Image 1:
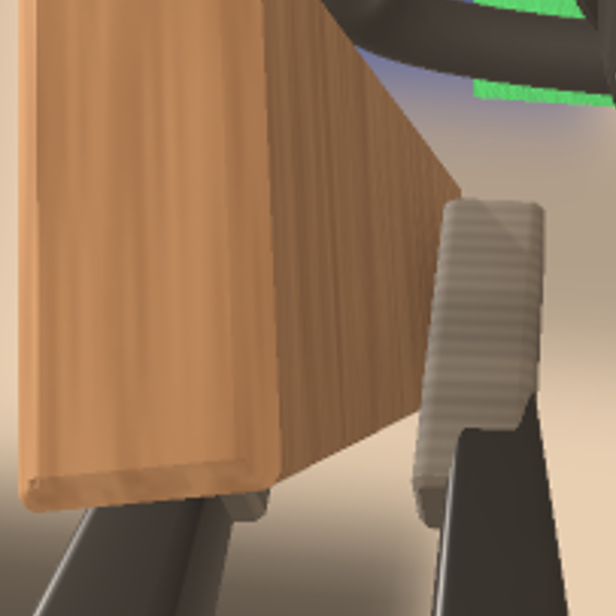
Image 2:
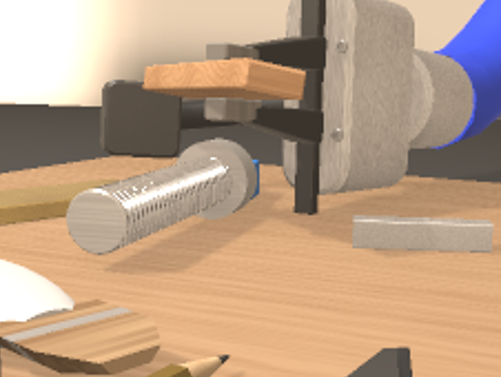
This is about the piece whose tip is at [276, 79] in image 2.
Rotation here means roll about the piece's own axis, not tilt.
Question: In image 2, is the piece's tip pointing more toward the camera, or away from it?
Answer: Toward
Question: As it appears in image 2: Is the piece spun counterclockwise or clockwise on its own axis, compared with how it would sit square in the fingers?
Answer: Clockwise
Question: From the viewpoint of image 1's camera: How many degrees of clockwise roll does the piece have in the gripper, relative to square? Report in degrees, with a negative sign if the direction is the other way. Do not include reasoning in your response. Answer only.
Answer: -7.3
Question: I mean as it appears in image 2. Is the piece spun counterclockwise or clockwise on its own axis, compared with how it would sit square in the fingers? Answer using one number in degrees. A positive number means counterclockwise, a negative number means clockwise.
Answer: -7.3
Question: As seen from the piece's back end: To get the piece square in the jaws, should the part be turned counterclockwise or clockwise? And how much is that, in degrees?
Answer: Clockwise, 7.3°
